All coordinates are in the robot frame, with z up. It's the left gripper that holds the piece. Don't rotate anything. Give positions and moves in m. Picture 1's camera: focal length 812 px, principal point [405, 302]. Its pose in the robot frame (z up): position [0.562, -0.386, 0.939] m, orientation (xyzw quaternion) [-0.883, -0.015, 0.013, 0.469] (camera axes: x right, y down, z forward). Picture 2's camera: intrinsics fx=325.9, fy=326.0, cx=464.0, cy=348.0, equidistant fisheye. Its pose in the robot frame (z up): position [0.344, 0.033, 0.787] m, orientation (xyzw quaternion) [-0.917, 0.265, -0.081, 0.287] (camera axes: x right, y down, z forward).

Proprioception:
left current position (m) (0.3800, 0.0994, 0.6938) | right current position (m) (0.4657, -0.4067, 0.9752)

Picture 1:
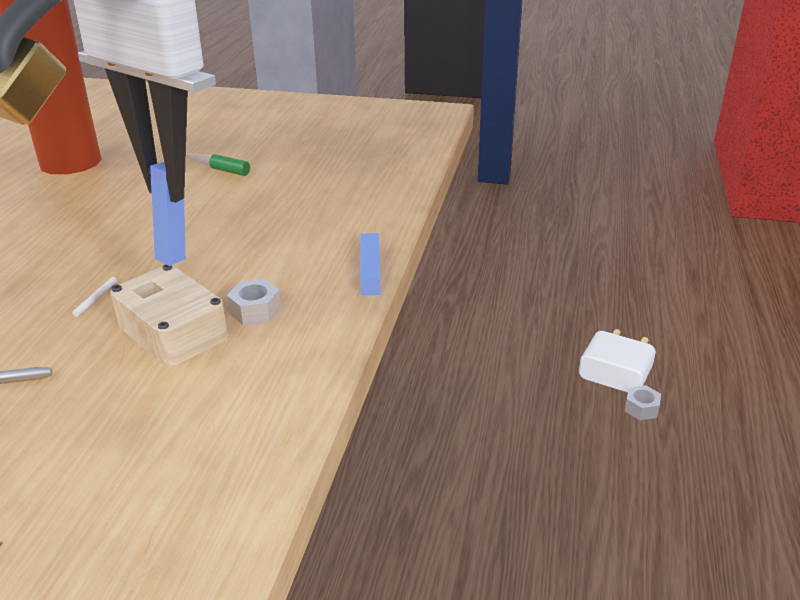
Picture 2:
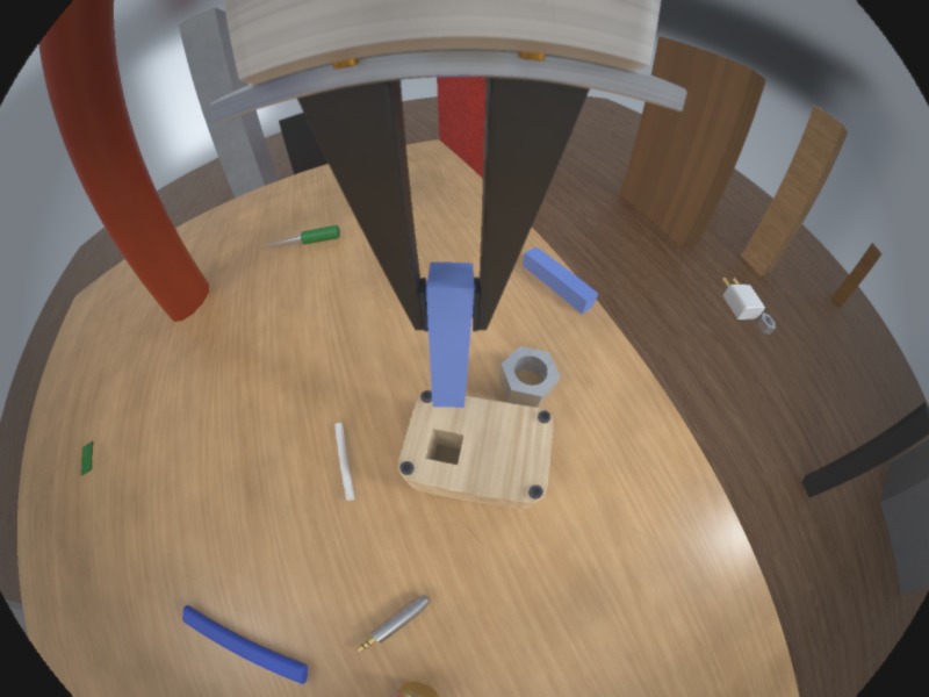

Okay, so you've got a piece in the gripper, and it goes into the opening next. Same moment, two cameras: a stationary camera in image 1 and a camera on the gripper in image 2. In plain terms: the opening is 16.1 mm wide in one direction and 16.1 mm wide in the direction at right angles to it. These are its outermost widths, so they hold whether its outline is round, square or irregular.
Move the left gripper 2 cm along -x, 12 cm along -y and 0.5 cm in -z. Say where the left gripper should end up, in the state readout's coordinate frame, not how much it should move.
(0.3600, -0.0206, 0.6888)
